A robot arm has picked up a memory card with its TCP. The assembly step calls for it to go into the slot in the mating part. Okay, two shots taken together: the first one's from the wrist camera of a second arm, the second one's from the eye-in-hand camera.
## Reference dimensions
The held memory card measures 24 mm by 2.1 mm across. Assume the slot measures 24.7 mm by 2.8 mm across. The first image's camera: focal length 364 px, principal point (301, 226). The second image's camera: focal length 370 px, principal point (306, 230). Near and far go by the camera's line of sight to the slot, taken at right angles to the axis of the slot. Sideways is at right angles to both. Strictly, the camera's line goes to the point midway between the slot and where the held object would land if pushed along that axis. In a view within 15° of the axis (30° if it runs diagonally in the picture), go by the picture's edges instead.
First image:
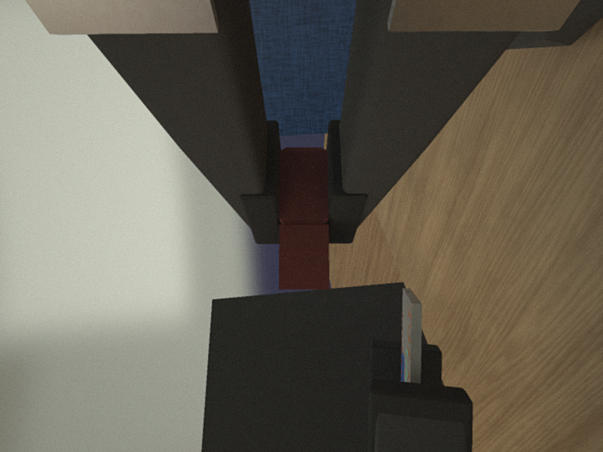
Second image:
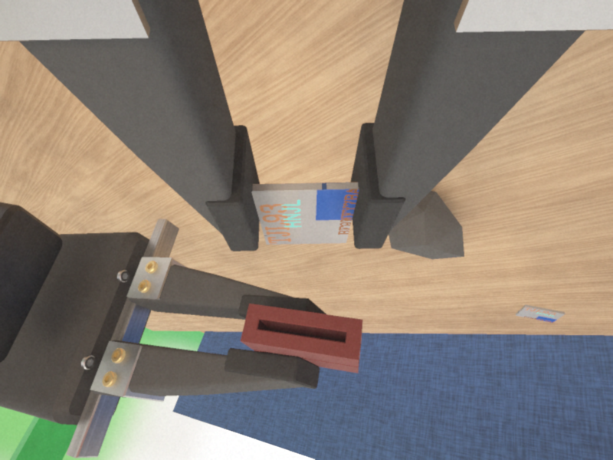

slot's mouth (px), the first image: (304, 288)
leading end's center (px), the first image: (411, 294)
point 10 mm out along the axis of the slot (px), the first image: (304, 328)
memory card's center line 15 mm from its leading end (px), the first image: (409, 356)
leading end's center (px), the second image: (306, 240)
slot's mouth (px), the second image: (301, 330)
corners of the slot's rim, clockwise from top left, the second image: (259, 318), (346, 331), (345, 342), (257, 328)
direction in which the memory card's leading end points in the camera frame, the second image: [0.01, 0.41, 0.91]
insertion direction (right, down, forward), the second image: [0.12, 0.45, 0.88]
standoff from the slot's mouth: 2 mm
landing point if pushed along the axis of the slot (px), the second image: (306, 243)
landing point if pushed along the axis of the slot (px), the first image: (410, 288)

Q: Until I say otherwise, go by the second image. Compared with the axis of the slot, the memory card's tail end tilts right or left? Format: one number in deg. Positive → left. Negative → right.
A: -4.9

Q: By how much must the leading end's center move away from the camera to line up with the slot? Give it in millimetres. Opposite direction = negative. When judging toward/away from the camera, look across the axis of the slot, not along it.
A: -24

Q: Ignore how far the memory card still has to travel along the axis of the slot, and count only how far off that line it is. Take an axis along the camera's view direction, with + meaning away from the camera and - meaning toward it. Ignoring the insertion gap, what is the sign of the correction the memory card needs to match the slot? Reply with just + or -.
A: -

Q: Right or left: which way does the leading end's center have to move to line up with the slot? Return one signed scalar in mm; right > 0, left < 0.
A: -11

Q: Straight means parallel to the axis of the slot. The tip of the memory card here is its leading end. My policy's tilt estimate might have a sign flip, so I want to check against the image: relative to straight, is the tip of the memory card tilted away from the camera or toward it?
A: The tip is tilted away from the camera.

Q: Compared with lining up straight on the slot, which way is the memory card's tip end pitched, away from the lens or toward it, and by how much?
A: Away from the lens, 5.2°

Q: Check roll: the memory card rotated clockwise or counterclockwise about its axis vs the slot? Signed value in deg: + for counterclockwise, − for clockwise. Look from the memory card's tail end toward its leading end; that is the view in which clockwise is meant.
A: 10.6
